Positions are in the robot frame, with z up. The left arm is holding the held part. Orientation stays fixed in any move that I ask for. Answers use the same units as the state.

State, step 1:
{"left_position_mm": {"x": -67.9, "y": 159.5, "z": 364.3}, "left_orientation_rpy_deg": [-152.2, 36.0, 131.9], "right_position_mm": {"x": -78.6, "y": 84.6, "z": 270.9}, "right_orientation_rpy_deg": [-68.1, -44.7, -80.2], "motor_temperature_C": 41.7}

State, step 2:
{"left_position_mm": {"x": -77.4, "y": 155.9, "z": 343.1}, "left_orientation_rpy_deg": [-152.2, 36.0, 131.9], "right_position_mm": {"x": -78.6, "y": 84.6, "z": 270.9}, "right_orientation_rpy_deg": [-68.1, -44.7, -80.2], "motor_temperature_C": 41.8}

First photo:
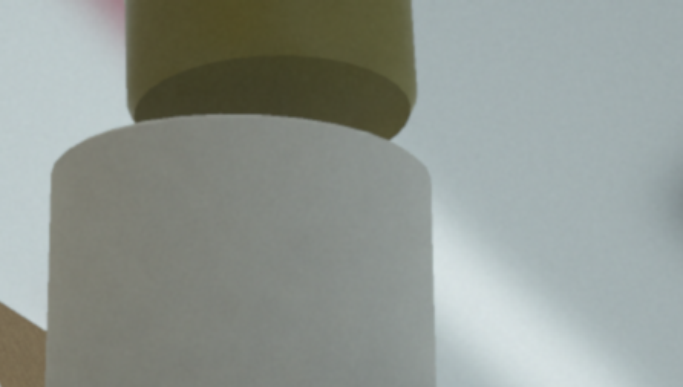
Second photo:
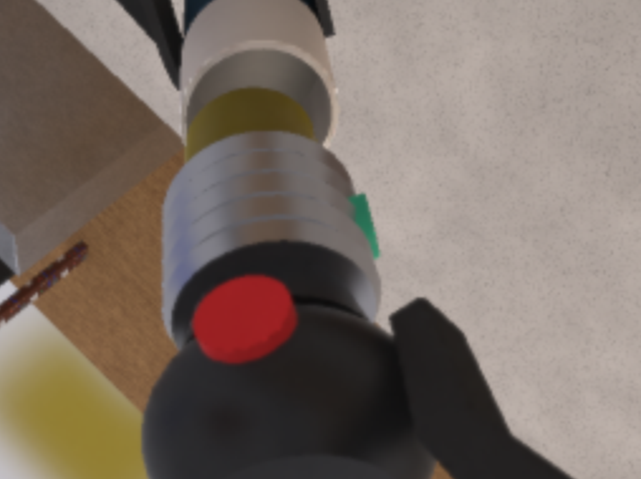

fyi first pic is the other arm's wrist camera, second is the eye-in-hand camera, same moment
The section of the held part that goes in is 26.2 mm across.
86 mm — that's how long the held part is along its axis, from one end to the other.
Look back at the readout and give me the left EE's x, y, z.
{"x": -77.4, "y": 155.9, "z": 343.1}

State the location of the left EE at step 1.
{"x": -67.9, "y": 159.5, "z": 364.3}
